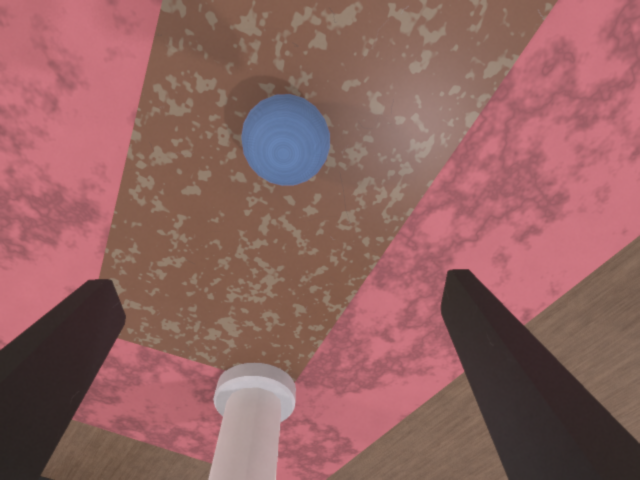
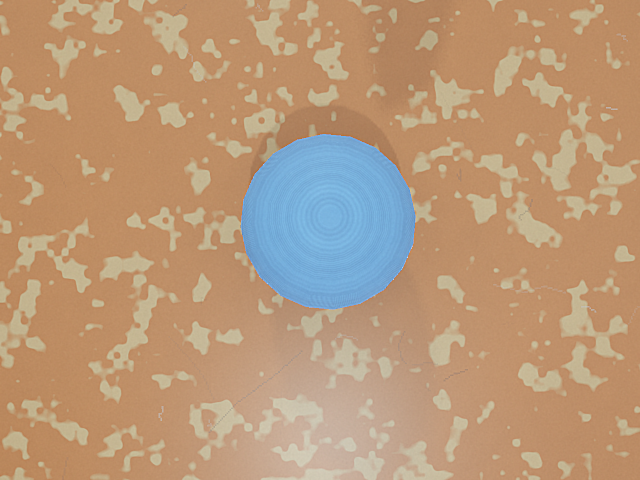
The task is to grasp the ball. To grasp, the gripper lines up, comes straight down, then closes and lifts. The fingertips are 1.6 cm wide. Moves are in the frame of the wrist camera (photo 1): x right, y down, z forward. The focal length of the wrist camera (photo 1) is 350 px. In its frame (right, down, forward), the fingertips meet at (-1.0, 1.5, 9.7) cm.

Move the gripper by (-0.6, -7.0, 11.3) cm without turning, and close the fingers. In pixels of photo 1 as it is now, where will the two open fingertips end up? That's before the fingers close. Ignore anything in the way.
(217, 150) and (367, 147)

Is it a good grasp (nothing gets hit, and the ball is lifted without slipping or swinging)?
No.
